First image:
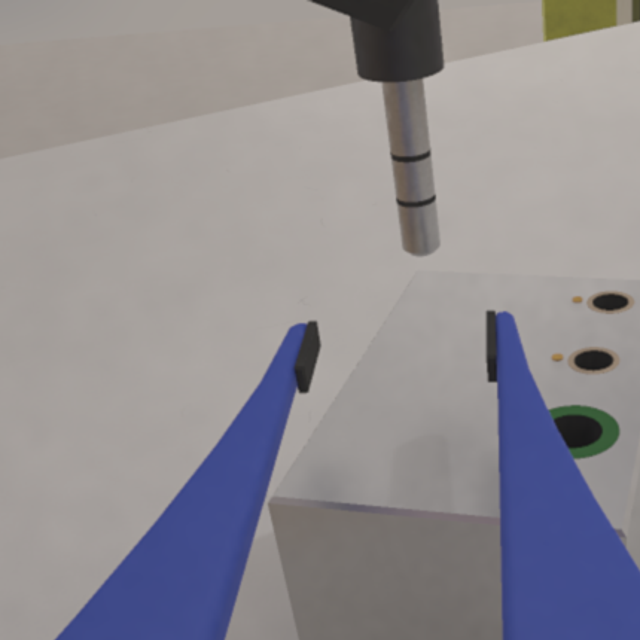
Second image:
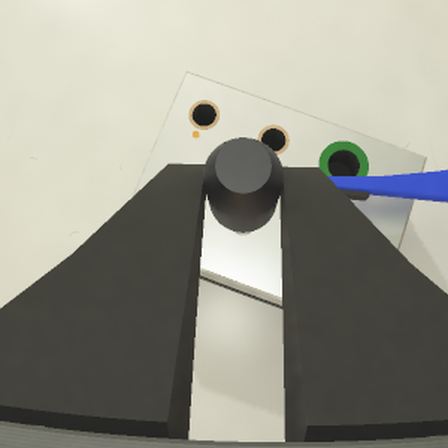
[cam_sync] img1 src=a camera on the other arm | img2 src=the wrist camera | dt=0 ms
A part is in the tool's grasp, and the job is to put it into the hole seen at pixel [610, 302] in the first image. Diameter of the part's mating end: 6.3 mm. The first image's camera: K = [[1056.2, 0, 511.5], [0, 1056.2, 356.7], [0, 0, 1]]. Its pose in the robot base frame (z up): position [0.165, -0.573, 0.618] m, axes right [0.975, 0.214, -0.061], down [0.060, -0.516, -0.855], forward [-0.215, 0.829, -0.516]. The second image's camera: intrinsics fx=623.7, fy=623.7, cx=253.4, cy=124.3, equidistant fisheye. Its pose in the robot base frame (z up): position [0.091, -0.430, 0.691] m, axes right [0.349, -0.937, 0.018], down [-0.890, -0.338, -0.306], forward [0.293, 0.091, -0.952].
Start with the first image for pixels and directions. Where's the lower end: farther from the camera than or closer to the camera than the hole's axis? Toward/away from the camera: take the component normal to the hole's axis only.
Closer
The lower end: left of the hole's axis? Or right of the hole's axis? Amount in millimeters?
Left, 32.3 mm
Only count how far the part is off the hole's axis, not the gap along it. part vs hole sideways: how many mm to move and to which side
32.3 mm, right
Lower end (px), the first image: (422, 250)
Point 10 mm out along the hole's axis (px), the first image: (609, 253)
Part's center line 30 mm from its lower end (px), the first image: (401, 69)
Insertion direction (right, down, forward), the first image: [0.06, 0.85, 0.52]
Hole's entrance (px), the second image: (204, 114)
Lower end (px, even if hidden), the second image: (243, 222)
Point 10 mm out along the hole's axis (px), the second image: (202, 102)
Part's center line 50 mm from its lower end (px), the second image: (243, 175)
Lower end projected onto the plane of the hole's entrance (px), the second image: (242, 234)
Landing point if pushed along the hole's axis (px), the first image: (434, 354)
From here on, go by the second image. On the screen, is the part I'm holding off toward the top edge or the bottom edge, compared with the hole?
bottom
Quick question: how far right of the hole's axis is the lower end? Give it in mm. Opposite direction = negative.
11.2
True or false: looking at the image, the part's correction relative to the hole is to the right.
False
